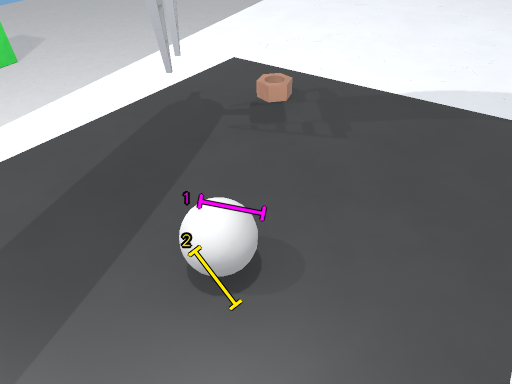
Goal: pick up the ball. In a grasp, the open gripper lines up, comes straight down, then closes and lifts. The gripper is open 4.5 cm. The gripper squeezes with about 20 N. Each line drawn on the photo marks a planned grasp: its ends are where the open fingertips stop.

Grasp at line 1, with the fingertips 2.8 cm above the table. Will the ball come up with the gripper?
No.
